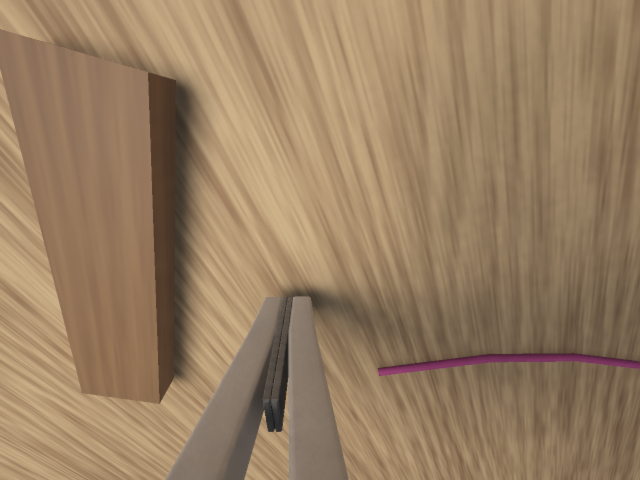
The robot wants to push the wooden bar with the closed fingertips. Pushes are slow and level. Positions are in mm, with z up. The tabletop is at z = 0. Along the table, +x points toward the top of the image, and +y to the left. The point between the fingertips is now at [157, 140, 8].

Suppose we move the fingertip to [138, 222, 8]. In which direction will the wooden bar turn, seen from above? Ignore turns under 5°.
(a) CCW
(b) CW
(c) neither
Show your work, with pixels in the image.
The push goes from [288, 310] to [86, 347].
In the image, it goes mostly left.
The center of mass is at [118, 272]. Projected to the push's height, it's at [114, 274].
The push's line passes below the center of mass.
Pushing left, below the center of mass, turns it clockwise.
Answer: b
